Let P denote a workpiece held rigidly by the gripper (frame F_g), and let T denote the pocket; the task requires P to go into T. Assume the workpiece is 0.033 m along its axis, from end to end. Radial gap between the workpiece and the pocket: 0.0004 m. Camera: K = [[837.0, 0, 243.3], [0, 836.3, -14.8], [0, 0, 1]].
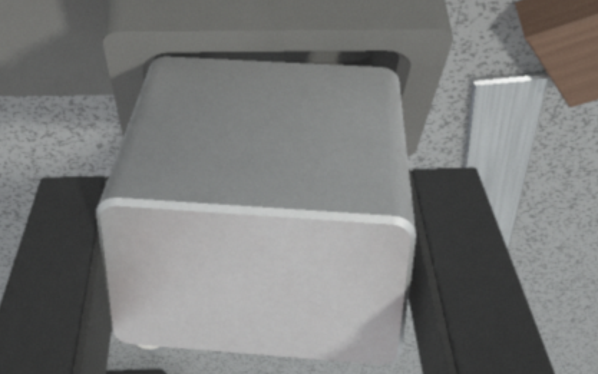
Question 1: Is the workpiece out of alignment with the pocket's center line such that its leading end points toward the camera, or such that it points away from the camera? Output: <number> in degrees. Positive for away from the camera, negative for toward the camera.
23
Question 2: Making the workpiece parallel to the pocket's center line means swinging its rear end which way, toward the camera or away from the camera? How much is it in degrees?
away, 23°
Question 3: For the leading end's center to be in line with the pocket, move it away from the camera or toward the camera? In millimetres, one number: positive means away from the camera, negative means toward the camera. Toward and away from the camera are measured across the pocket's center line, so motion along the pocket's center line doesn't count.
3
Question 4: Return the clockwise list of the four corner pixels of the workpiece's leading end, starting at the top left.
[153, 57], [395, 69], [384, 192], [161, 178]
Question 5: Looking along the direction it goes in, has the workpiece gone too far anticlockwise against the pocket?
Yes
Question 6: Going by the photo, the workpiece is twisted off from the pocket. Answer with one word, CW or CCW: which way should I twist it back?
CW
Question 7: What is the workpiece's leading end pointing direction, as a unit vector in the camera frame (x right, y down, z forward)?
[0.10, -0.46, 0.88]
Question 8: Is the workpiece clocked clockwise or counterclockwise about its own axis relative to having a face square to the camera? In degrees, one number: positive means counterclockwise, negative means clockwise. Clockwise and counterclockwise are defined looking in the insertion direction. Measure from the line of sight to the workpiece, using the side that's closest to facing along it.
5
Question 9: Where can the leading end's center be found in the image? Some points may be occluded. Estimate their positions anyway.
[272, 126]
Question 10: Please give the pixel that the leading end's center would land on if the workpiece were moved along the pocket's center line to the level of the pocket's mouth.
[270, 92]
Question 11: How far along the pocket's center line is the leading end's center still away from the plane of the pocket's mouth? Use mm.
6 mm
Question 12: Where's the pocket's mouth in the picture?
[274, 102]
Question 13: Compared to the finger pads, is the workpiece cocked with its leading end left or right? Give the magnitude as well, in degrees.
right, 6°
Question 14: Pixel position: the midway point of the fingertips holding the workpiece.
[258, 206]
